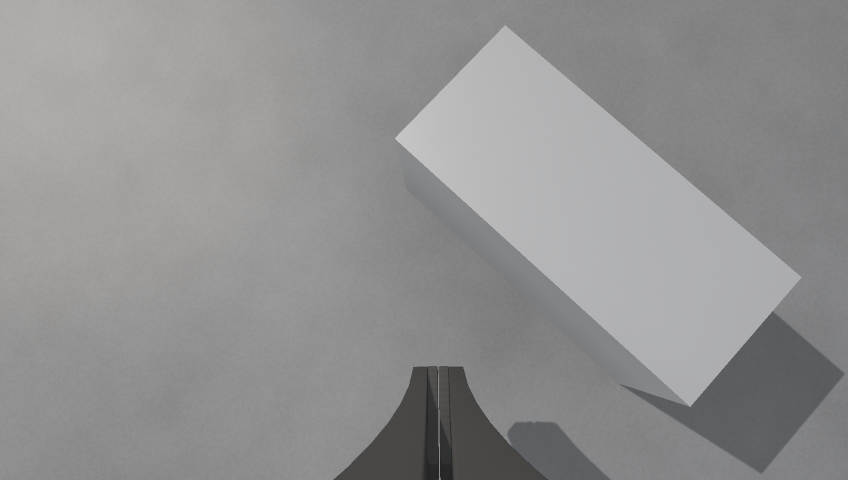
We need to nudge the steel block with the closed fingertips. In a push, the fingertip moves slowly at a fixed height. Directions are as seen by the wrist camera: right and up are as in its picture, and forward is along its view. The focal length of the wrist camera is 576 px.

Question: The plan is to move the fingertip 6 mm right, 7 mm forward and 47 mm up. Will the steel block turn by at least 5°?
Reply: Yes.

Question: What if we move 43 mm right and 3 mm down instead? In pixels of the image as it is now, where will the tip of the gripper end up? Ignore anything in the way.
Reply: (636, 386)

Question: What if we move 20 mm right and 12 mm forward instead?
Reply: (522, 361)

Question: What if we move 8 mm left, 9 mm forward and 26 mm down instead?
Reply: (404, 476)

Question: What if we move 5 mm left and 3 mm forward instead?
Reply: (414, 370)
